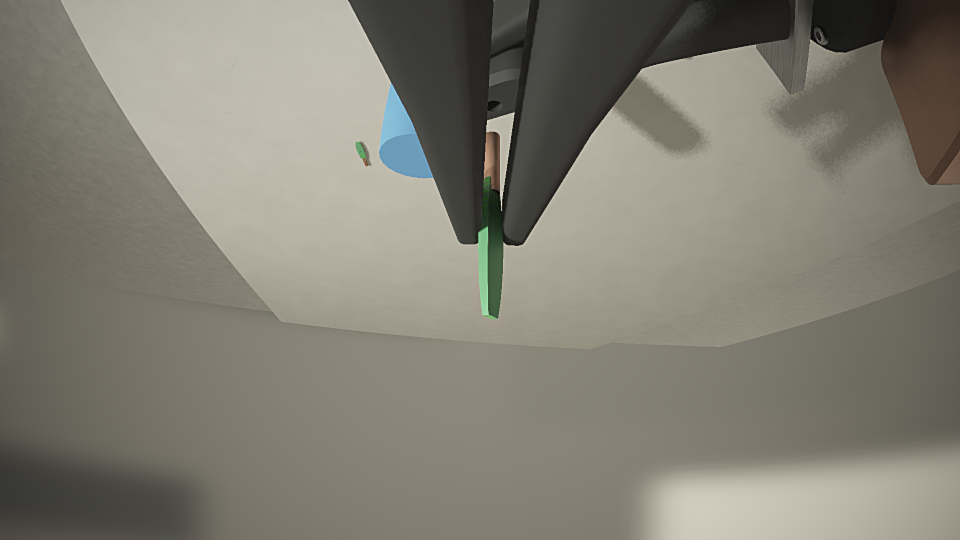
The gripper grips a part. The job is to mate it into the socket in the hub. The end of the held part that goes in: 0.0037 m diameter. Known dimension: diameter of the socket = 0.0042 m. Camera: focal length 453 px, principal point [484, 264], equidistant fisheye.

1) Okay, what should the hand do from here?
Shift the part 4 mm toward the viewer. Then slide it straight in.
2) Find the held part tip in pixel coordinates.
[492, 135]
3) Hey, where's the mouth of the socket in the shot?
[493, 106]
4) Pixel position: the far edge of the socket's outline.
[493, 111]
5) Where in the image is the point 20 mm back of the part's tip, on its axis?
[491, 211]
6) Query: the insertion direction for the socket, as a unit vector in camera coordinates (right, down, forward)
[0.01, -0.94, 0.34]
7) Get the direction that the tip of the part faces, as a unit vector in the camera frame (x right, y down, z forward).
[0.01, -0.94, 0.34]
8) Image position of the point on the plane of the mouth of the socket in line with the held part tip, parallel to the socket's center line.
[492, 116]
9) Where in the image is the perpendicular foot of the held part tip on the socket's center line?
[493, 125]
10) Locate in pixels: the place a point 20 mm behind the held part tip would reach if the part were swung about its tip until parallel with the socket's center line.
[491, 211]
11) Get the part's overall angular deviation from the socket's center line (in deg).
0
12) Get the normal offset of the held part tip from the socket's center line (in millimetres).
4
